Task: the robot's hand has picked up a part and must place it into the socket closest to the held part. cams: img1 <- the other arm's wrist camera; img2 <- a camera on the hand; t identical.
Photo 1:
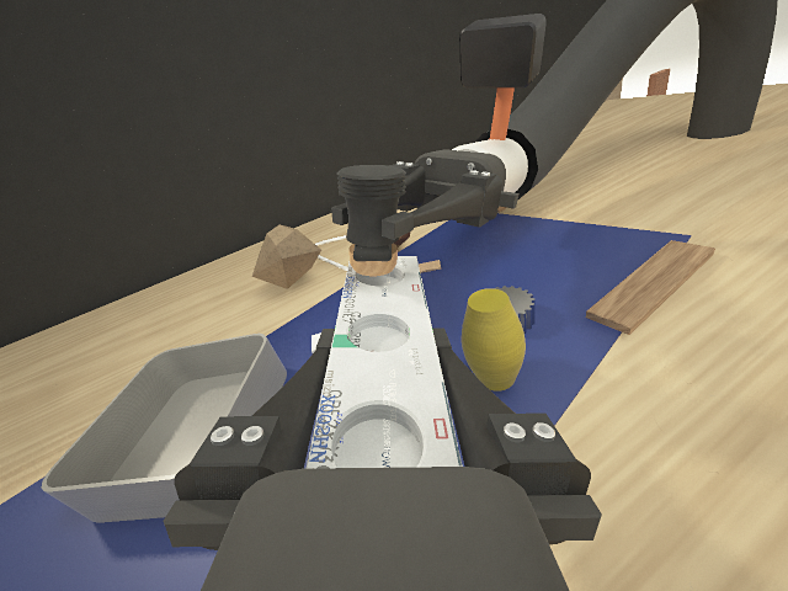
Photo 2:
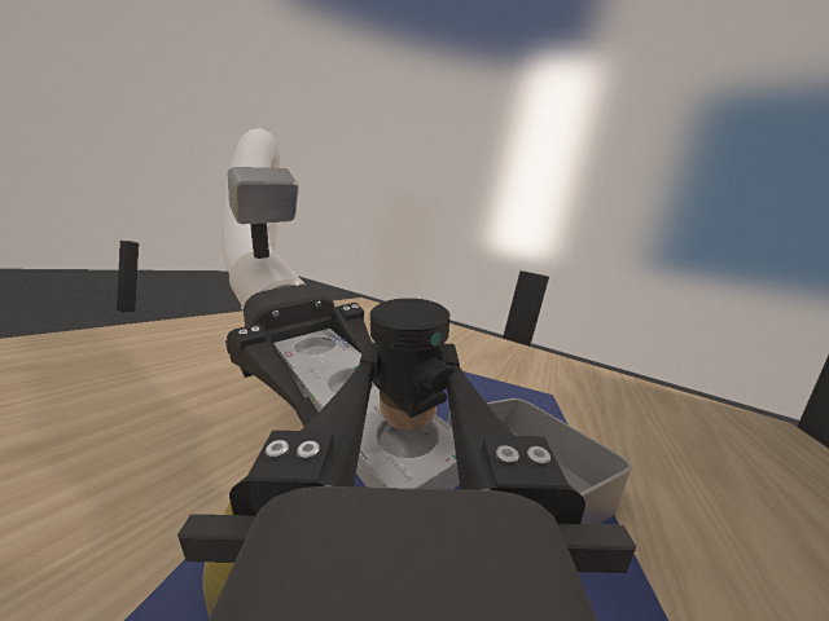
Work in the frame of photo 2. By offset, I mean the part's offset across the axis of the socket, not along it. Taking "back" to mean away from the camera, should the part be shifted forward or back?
forward

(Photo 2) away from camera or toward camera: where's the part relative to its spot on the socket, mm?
away from camera, 6 mm

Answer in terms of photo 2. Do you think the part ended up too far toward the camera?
No
